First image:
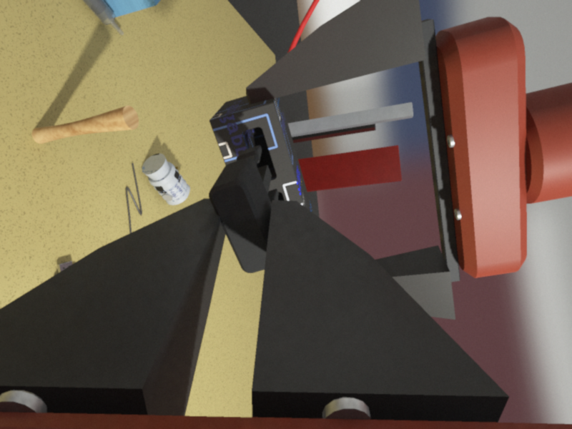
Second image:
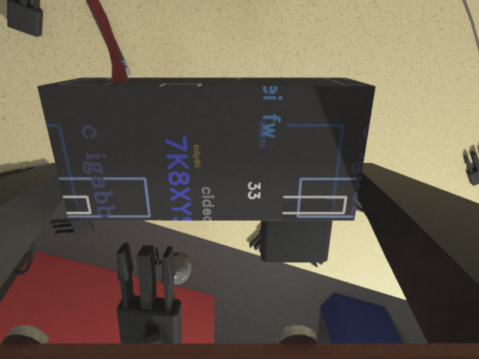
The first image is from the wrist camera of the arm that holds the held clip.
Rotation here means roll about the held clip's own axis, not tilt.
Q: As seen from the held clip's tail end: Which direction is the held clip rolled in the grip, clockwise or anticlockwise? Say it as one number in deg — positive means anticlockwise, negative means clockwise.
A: +21
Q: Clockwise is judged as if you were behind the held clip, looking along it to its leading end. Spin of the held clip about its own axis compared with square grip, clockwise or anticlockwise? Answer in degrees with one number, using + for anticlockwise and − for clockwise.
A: +21
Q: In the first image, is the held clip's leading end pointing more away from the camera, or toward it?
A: away
